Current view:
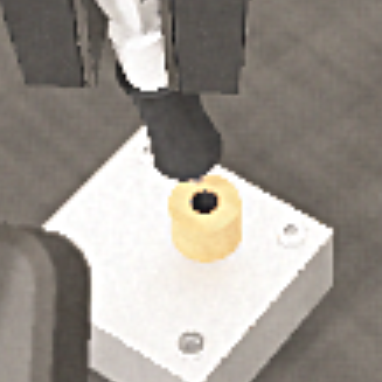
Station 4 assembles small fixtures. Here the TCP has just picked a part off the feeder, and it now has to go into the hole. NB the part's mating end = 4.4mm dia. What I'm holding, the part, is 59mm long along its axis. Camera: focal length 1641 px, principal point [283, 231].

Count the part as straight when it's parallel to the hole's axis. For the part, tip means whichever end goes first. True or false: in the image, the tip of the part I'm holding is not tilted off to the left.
True

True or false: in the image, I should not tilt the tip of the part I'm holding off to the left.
False

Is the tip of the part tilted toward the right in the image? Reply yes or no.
yes

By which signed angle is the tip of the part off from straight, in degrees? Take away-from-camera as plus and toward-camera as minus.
+5.2°

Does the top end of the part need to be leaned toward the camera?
No

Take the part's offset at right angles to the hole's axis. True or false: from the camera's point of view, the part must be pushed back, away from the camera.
False

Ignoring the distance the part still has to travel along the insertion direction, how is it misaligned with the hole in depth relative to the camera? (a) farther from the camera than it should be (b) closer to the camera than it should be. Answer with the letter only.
a

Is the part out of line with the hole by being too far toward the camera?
No
